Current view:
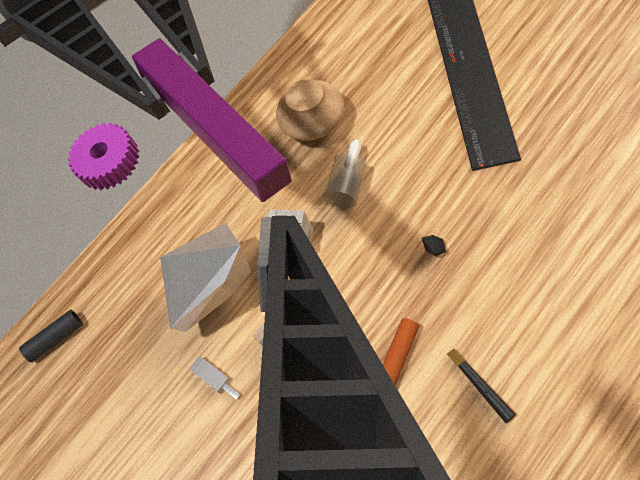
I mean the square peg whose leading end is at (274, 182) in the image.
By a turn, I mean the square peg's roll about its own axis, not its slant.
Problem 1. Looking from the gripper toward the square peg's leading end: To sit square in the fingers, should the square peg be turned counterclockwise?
no

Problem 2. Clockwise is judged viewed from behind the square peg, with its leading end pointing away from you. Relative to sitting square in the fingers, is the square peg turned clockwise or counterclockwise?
counterclockwise
